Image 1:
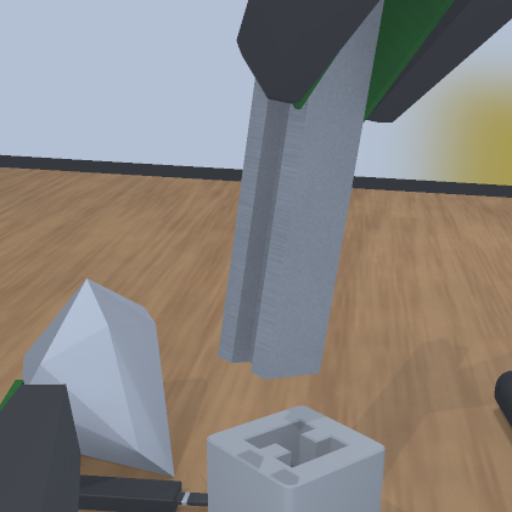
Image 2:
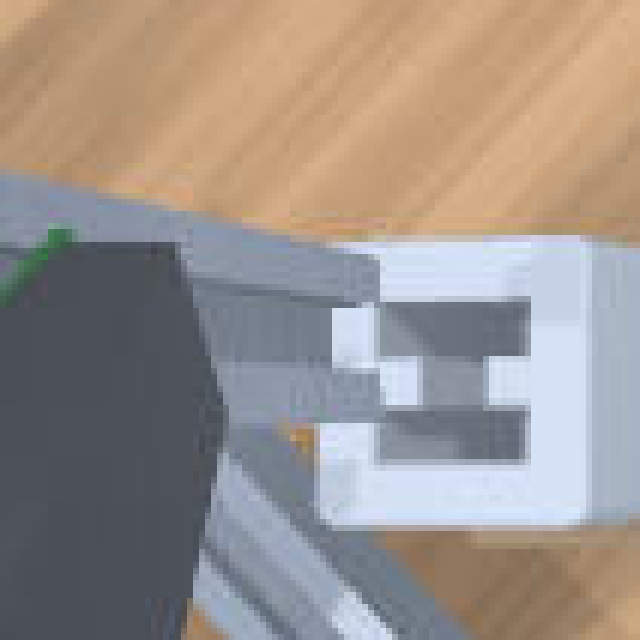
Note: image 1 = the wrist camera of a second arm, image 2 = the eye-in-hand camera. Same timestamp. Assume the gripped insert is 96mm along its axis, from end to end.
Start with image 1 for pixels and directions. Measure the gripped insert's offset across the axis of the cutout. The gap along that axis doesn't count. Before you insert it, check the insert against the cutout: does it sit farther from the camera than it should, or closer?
Closer
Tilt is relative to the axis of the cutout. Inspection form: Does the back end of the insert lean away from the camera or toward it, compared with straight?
The back end leans 6° away from the camera.
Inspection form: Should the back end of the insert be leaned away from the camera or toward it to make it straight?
The back end should be leaned 6° toward the camera.
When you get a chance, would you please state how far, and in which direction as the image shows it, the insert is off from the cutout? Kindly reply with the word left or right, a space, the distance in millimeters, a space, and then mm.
left 5.7 mm
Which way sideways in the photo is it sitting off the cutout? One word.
left
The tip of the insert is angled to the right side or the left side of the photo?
It is angled to the left side.
